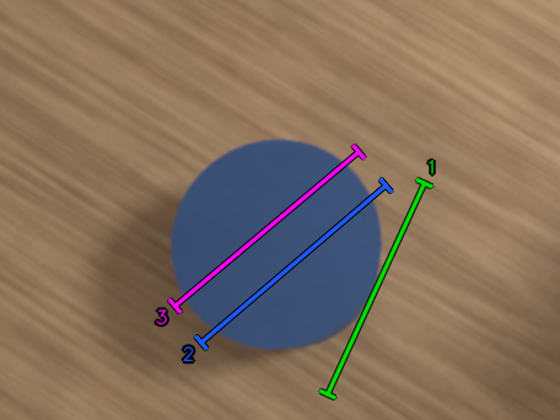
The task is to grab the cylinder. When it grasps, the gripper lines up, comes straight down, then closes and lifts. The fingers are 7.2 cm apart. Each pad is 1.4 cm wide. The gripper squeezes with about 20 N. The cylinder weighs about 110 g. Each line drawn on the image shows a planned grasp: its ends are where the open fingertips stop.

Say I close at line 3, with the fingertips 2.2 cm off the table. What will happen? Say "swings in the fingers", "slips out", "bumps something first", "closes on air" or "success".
success
